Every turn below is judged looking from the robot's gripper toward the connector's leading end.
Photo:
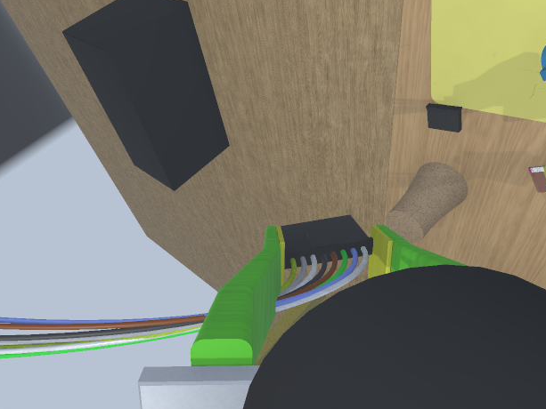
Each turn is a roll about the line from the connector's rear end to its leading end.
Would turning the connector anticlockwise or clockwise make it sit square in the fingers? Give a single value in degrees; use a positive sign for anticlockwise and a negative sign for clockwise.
-7
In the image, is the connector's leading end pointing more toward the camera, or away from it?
away
